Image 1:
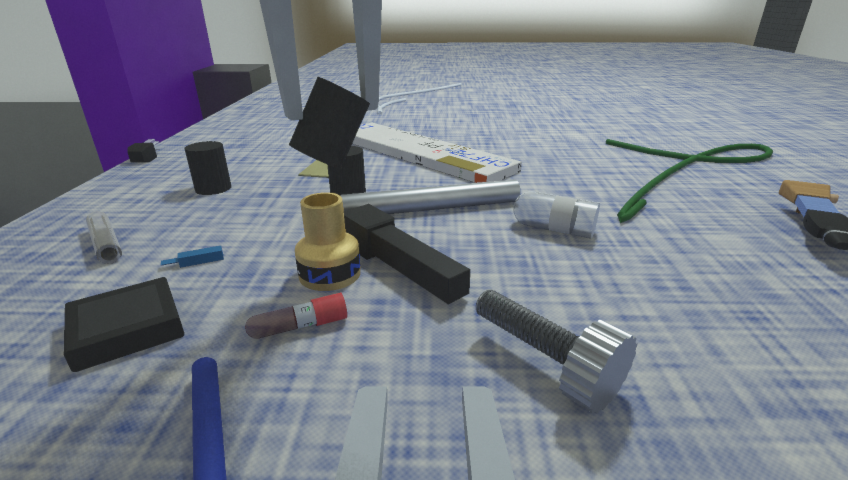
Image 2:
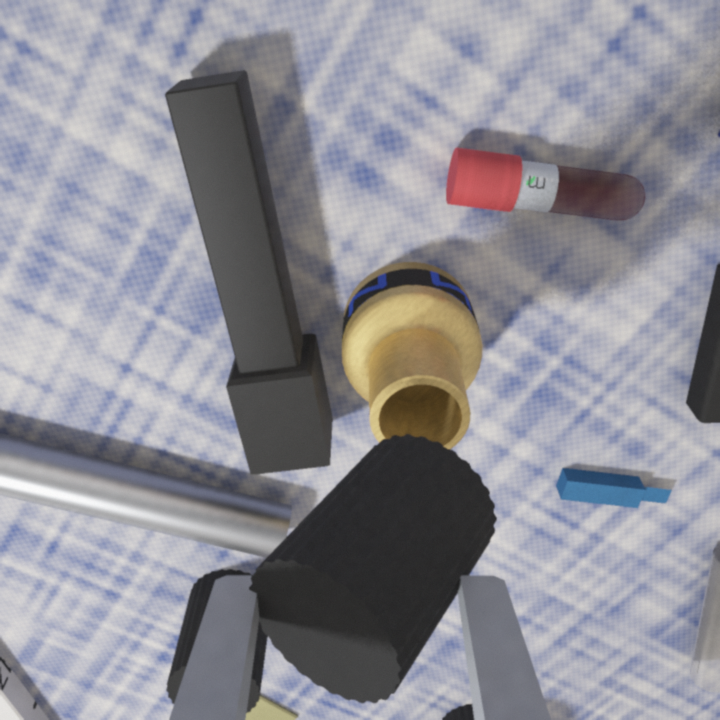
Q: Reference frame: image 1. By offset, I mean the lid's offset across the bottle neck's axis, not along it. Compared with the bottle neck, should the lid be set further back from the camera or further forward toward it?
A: Further forward
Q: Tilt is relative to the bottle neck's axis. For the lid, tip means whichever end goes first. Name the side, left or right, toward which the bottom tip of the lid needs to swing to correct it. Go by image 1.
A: right
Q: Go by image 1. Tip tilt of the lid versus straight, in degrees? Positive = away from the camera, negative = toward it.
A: -12°
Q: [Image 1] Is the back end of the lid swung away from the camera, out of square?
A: Yes
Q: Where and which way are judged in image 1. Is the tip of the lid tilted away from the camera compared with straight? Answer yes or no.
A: no
